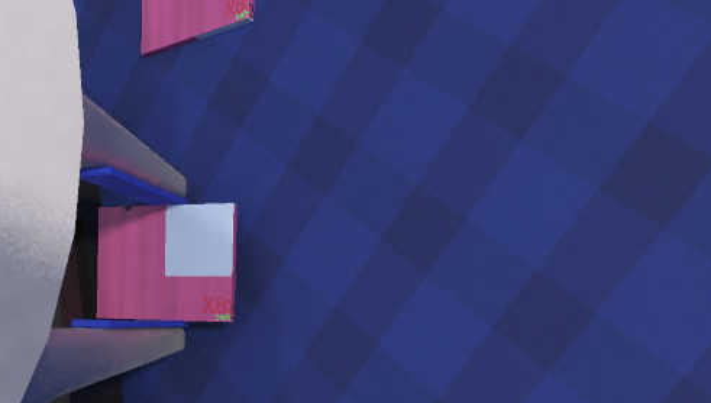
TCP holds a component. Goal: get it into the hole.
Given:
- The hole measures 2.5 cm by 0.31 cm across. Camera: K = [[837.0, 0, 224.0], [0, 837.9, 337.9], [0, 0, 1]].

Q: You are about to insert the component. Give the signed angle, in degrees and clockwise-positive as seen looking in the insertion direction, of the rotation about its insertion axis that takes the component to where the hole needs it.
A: +5°

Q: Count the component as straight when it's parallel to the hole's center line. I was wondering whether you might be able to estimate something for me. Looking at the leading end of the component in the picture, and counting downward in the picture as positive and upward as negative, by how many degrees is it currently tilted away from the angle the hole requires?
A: -18°

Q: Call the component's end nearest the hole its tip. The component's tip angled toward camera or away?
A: toward

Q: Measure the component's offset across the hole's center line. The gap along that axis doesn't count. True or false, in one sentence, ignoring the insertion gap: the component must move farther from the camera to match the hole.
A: False, it must not move farther from the camera.

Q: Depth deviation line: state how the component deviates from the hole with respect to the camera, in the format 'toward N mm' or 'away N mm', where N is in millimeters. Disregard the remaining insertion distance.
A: away 2 mm
